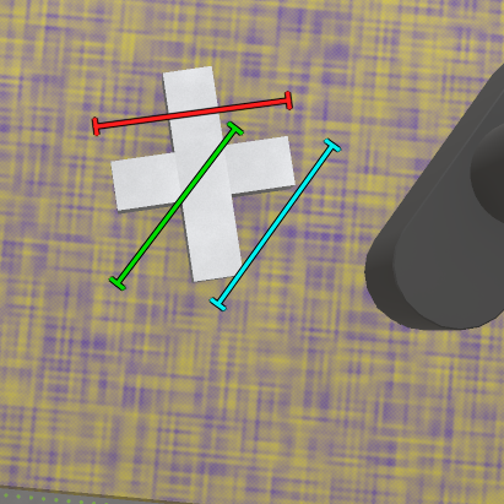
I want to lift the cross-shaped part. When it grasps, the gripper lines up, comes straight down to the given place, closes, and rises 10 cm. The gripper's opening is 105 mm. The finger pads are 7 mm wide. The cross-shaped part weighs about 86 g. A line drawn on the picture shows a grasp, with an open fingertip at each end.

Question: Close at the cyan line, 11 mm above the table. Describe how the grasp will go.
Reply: A finger catches its edge, and pushes it aside.
